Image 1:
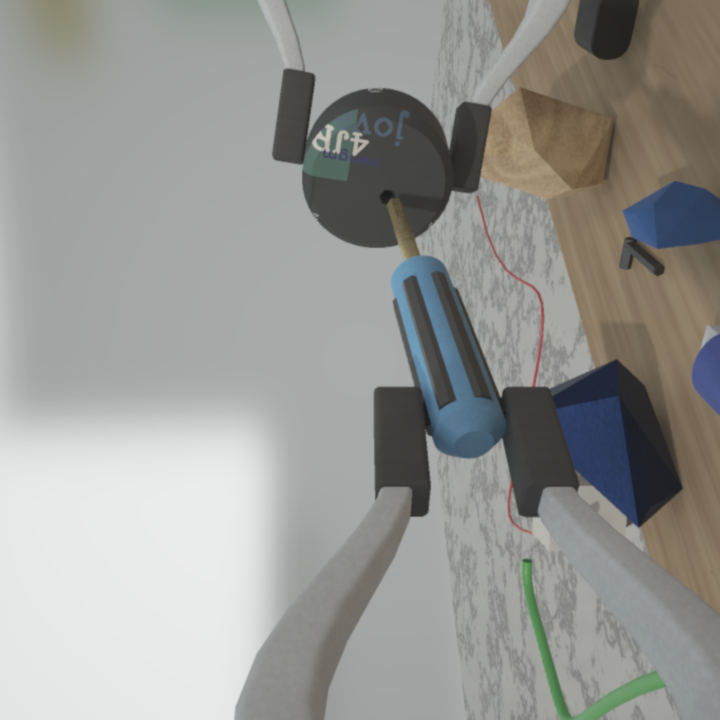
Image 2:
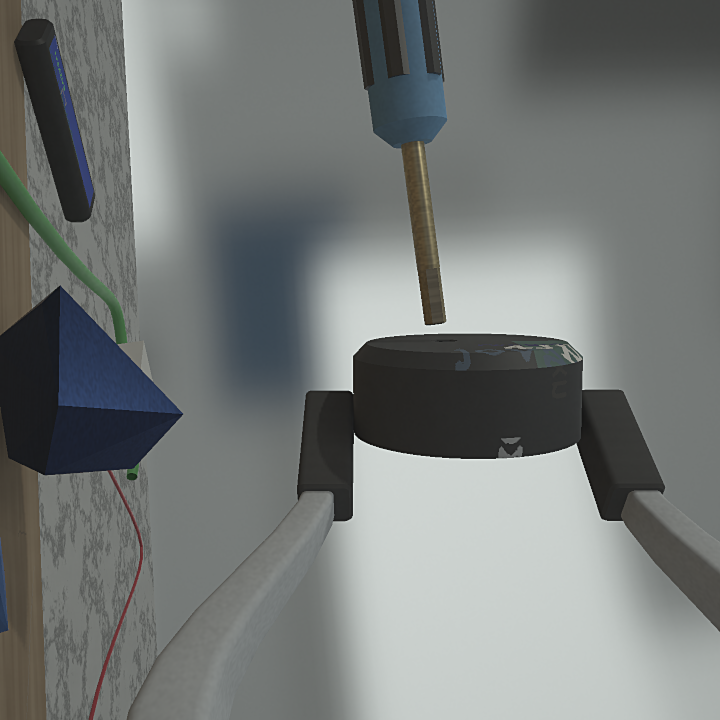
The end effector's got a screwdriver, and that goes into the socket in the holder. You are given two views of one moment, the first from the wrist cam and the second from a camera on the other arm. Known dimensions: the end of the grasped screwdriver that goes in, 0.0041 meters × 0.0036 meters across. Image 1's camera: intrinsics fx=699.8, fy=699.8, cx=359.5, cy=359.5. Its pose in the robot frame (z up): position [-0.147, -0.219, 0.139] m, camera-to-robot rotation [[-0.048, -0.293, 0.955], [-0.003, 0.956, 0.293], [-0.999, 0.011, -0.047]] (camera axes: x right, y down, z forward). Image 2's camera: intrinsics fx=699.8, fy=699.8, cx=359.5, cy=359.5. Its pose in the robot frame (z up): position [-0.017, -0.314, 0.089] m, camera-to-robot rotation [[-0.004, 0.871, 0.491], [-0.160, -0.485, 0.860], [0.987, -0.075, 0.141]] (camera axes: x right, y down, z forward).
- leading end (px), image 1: [394, 204]
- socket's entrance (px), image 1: [388, 197]
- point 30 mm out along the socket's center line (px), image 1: [391, 256]
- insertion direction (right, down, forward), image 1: [0.00, -0.63, 0.77]
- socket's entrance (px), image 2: [444, 340]
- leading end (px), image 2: [435, 324]
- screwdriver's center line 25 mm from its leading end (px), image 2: [417, 184]
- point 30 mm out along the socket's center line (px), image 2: [445, 171]
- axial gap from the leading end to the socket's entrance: 3 mm
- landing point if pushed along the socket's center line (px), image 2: [435, 340]
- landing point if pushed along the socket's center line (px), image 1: [394, 198]

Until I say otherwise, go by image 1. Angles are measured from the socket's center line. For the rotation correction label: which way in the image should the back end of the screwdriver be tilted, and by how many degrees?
Left, 7°

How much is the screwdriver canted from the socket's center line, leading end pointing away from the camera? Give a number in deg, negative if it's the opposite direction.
-2

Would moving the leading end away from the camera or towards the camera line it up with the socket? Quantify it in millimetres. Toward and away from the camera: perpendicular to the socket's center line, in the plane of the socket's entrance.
1 mm towards

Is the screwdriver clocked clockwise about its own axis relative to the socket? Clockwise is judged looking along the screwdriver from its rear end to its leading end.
no

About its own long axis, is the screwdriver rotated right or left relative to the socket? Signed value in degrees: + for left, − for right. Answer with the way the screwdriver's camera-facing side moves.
9

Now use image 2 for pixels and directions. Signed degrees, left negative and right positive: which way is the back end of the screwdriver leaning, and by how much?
-7°

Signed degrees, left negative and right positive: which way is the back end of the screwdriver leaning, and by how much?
-7°
